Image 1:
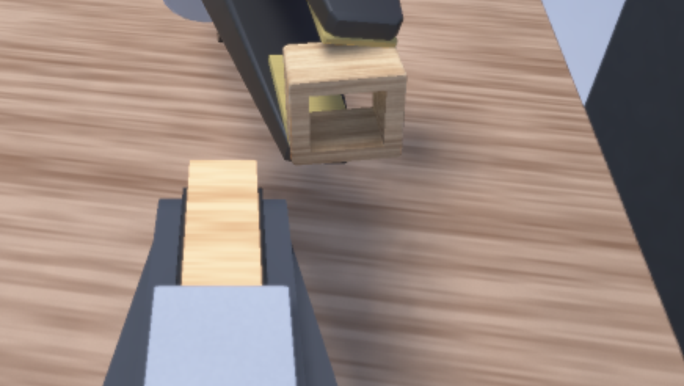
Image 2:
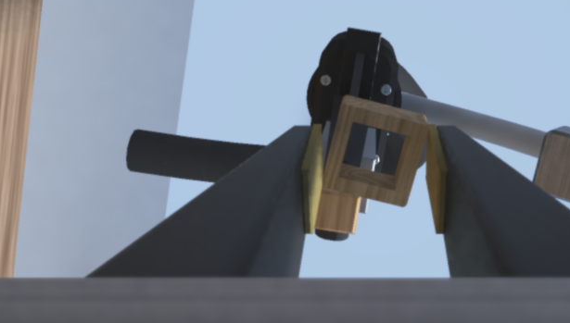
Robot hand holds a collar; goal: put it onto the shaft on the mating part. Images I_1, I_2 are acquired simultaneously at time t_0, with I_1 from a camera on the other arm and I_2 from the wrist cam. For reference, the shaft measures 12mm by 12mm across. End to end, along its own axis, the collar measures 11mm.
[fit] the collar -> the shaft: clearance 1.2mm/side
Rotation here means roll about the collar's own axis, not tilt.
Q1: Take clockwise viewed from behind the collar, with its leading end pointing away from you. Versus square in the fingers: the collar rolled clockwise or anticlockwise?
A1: Clockwise

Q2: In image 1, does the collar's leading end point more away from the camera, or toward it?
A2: Toward

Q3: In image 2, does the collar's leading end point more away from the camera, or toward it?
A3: Away
